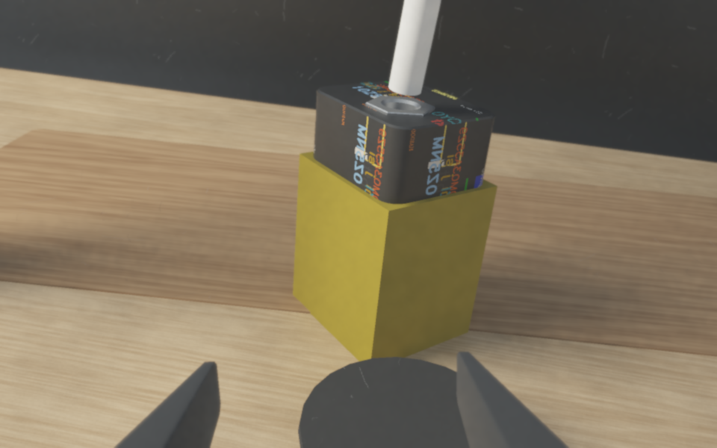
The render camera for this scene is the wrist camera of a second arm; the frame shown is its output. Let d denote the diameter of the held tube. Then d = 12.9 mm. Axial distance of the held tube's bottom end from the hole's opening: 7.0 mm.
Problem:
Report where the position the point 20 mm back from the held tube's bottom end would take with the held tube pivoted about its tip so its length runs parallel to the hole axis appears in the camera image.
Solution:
(411, 37)

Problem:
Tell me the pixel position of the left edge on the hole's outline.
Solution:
(383, 102)

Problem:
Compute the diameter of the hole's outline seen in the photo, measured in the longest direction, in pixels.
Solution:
35

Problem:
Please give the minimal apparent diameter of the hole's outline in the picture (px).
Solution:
9

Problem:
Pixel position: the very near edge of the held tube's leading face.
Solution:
(404, 94)

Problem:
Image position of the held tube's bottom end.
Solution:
(404, 89)

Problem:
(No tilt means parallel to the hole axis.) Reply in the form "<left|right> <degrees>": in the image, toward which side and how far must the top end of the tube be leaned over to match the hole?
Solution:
left 4.4

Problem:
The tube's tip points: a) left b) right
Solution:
a

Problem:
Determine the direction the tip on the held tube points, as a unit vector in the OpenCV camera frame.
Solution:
[-0.15, 0.84, 0.52]

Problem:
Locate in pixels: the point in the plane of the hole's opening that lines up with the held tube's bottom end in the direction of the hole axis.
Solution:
(402, 106)

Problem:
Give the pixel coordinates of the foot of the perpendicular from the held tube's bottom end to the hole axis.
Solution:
(402, 87)

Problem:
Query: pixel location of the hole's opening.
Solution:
(400, 104)

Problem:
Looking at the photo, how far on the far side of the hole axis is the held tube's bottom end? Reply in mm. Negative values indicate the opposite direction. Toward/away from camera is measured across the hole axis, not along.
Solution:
-3.3

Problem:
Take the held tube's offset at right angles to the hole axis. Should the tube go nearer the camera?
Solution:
No

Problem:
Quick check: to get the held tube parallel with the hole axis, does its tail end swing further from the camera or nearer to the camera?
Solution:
Further

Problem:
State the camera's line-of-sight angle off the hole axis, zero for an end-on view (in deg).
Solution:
75.1
